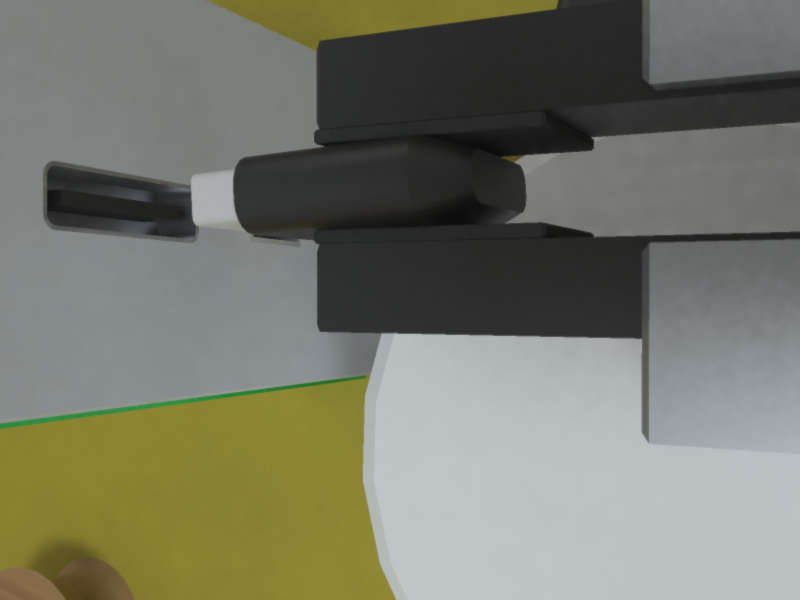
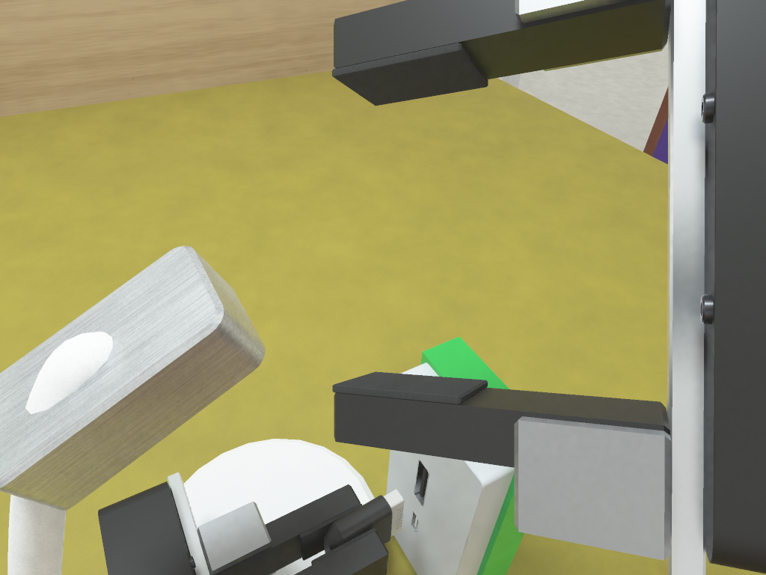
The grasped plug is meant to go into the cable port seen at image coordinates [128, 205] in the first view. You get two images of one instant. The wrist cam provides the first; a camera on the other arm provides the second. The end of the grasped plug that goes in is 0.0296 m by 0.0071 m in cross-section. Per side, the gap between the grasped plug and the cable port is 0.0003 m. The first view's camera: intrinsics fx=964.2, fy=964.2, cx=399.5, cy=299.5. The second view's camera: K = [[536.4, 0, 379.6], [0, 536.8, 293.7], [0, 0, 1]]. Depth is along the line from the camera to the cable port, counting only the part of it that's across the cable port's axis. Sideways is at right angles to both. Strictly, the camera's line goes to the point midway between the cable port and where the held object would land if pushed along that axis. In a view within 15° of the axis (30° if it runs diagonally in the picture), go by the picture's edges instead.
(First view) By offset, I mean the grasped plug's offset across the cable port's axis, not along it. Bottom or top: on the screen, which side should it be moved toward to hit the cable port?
top
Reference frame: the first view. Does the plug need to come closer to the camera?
Yes.
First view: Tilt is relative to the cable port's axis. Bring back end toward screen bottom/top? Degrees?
Toward screen bottom, 2°
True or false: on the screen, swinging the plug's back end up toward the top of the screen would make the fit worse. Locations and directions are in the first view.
True
